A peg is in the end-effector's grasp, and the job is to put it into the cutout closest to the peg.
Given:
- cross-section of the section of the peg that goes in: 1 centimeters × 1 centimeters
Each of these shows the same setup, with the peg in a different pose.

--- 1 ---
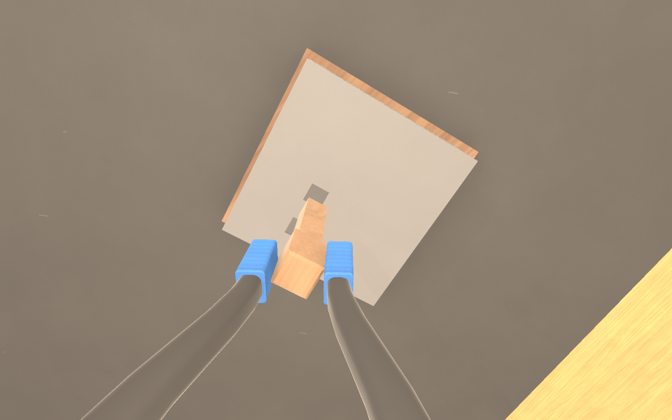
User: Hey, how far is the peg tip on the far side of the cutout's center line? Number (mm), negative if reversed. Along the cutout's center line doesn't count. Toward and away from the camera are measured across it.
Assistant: 0
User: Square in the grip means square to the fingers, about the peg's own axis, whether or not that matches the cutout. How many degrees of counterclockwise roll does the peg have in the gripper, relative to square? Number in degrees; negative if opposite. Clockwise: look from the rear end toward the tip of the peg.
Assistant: -29
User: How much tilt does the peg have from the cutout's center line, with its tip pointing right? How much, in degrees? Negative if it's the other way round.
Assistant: 0
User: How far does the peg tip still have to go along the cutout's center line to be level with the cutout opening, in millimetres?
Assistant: 21 mm

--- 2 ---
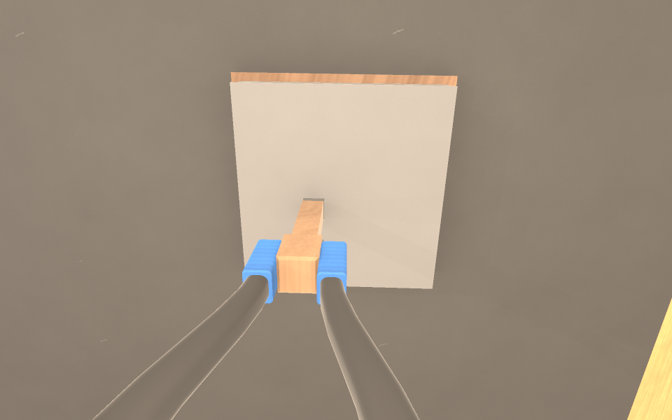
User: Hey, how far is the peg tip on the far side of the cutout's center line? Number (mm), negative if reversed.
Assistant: 0
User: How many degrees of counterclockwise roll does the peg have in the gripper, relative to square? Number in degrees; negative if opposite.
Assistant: 0
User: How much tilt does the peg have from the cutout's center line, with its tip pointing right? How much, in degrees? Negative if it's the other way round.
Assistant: 0
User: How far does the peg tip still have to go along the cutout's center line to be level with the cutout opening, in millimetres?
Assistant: 3 mm

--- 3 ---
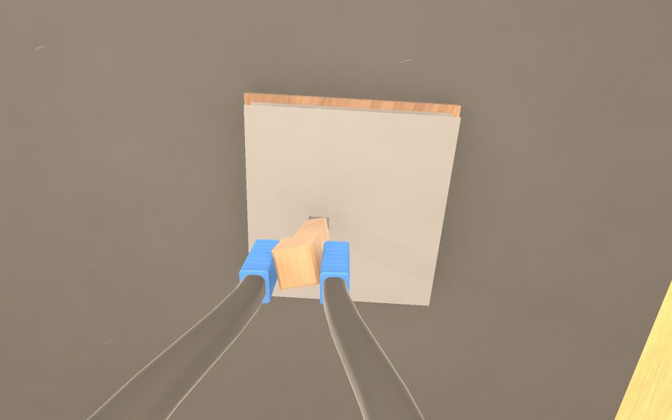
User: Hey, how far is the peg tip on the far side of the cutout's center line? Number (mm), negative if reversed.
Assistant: -2
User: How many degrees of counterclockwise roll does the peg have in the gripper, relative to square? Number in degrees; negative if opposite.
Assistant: 12
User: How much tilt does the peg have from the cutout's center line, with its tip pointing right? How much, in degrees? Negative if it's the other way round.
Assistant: 4
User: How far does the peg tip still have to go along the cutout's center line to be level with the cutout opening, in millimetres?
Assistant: 8 mm

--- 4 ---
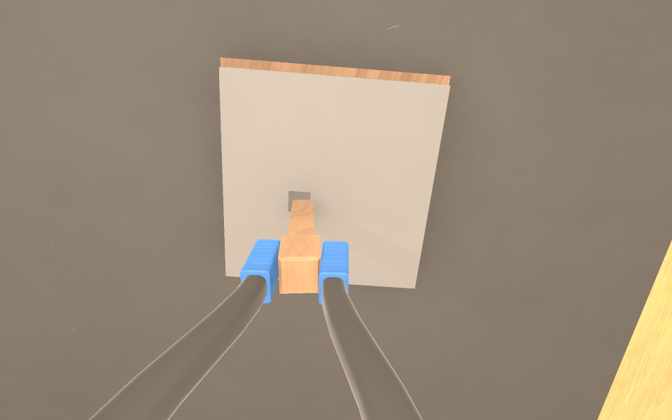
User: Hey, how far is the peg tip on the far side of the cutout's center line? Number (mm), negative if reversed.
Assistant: 3
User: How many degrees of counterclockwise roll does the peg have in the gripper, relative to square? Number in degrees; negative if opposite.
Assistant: 0
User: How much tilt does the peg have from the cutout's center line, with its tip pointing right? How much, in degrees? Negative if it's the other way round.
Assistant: -4
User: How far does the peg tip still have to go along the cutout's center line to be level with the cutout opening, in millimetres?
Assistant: 0 mm
